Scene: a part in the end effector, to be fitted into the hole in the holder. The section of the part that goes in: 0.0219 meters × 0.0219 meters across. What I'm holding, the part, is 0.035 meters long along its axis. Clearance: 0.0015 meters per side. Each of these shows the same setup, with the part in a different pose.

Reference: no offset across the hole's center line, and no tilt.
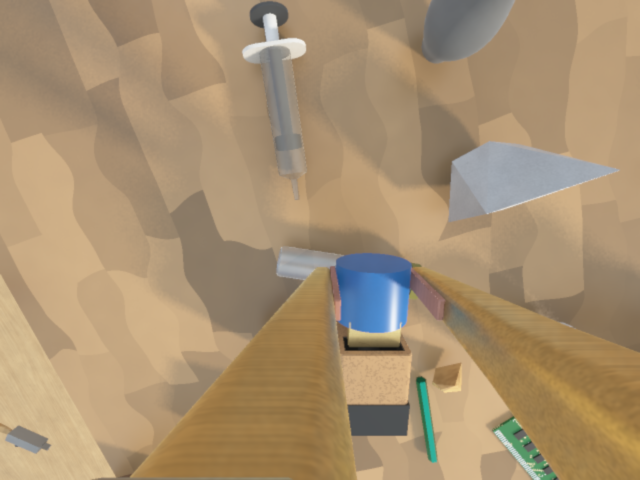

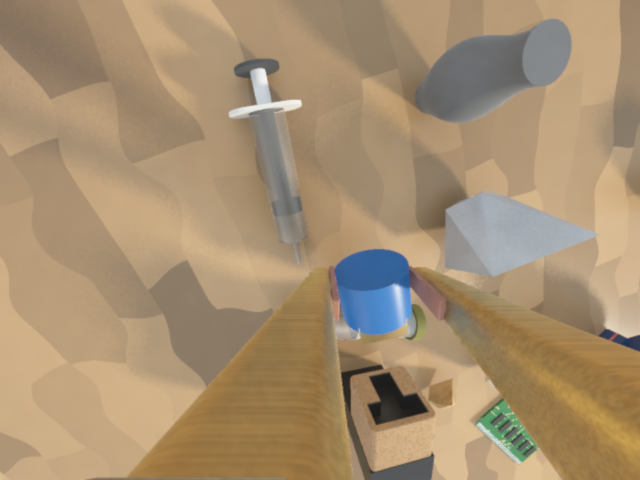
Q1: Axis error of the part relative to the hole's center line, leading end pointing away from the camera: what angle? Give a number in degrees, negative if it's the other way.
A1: 15

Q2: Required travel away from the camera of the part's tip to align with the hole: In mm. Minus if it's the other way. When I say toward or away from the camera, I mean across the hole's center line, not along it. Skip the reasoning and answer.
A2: -13

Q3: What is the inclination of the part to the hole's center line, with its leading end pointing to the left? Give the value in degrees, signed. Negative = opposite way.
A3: -7

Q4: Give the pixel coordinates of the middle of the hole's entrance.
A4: (389, 394)

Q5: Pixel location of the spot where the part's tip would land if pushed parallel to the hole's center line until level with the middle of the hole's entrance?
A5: (377, 371)

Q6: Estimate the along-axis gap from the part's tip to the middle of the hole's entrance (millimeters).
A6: 30 mm
